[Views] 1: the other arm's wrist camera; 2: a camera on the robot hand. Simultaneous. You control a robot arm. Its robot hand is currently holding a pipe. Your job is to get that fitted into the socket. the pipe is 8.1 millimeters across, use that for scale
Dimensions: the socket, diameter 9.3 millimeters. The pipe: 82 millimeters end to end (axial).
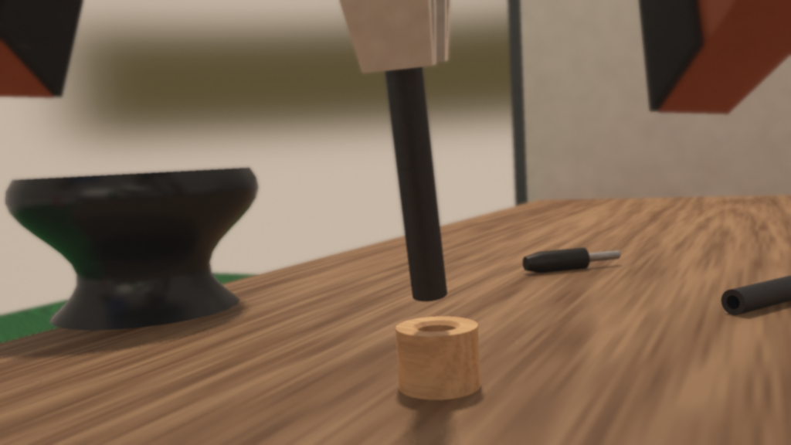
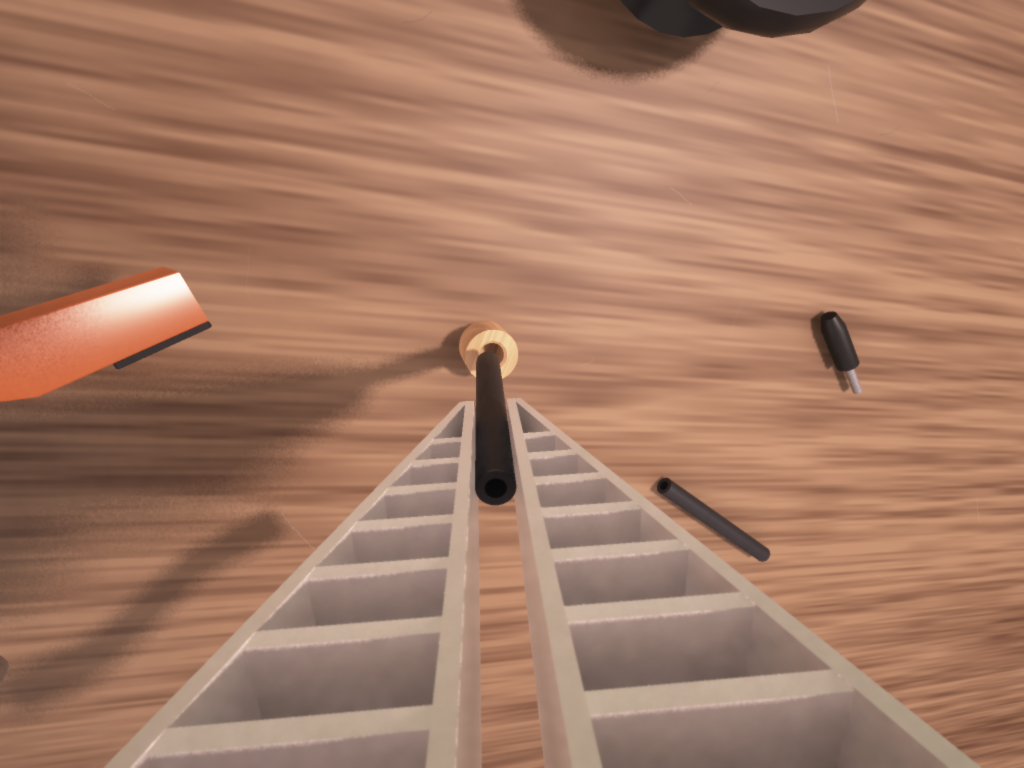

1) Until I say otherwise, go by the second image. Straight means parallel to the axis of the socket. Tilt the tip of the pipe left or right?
Left
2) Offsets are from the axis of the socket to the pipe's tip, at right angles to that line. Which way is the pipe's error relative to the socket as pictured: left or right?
Left
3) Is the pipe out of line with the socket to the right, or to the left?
left
